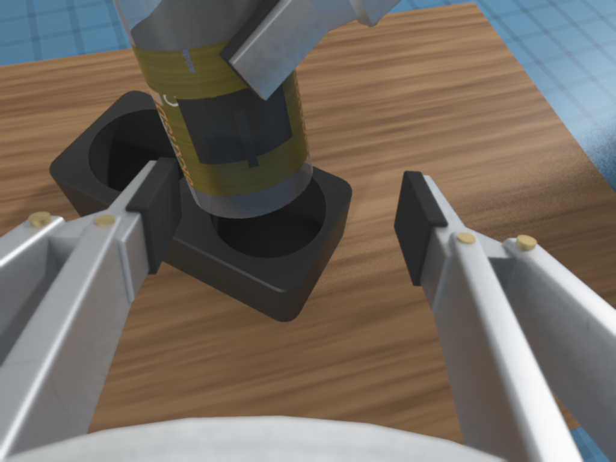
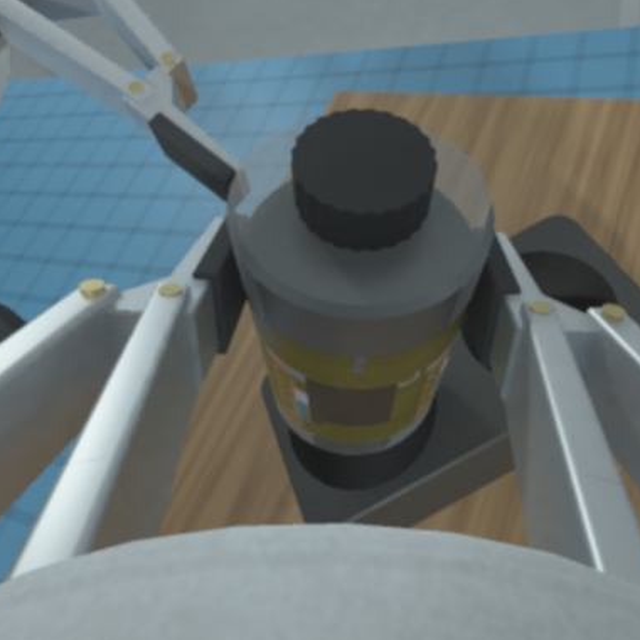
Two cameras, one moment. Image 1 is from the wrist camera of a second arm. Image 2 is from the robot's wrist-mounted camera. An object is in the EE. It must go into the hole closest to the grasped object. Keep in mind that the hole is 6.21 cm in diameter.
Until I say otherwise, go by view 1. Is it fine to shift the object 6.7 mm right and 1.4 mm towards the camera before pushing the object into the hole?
Not yet. Swing the object's rear end 9.2° right and 17.6° towards the camera, pivoting on its lower end. Then make that move, and push it straight in.

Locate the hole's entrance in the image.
(268, 206)

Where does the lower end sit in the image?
(253, 180)

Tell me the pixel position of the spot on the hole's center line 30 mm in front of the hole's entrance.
(266, 171)

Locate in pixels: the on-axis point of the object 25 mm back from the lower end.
(240, 136)

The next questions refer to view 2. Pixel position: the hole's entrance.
(360, 411)

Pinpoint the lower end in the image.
(354, 375)

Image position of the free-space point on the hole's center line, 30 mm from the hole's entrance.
(334, 380)

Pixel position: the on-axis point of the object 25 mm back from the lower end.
(355, 345)

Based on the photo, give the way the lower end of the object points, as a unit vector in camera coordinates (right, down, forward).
[-0.06, 0.52, 0.85]

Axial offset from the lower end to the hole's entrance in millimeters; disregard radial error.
21.9 mm

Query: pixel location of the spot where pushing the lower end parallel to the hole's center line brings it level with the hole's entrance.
(371, 398)

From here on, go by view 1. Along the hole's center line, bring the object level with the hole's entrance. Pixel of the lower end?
(255, 205)

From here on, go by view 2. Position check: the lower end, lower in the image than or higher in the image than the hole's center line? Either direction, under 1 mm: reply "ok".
higher
